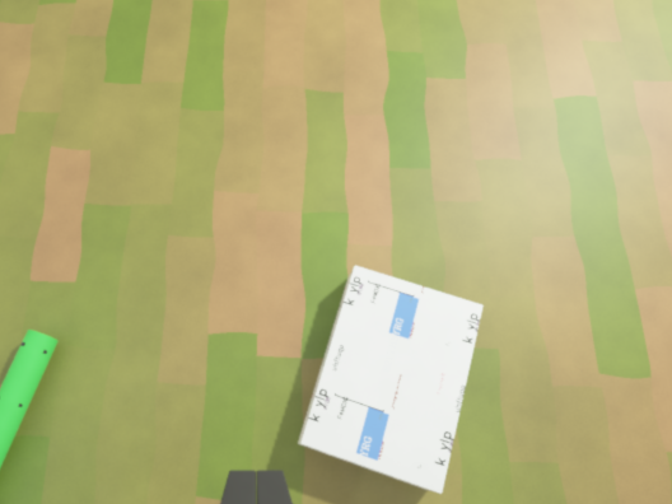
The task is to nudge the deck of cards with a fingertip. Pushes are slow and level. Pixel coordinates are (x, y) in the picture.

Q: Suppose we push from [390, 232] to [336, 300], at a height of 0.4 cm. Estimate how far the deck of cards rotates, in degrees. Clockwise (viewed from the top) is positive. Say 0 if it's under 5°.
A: -28

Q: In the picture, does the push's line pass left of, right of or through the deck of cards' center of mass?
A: Left of it

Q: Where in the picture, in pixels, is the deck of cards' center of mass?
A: [390, 374]
